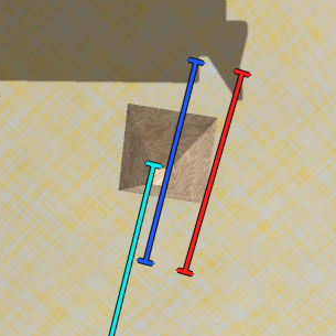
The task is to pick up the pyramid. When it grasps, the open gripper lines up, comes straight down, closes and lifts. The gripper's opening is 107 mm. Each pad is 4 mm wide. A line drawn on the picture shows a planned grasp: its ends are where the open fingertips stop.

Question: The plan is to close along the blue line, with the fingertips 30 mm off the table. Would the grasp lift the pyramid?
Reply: Yes.
